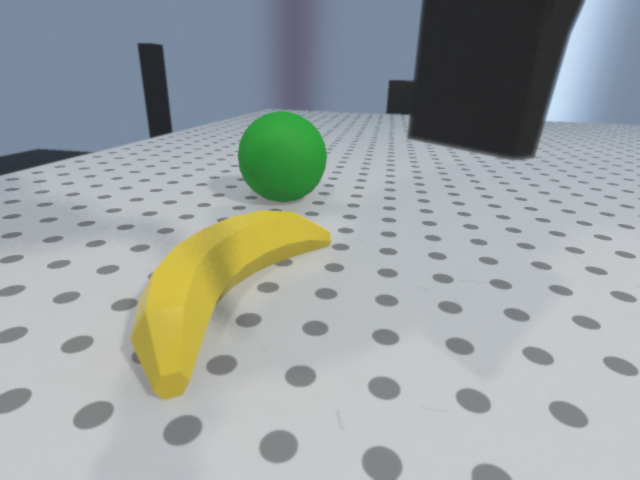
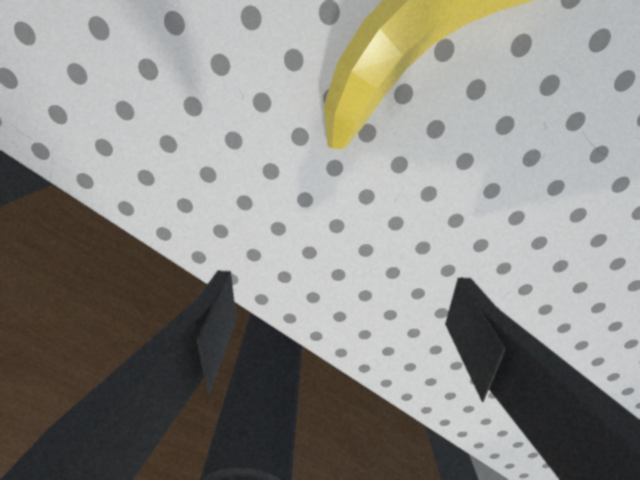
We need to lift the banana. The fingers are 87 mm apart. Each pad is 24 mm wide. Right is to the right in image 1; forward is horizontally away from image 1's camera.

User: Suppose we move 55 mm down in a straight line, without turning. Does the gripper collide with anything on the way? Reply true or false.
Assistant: false
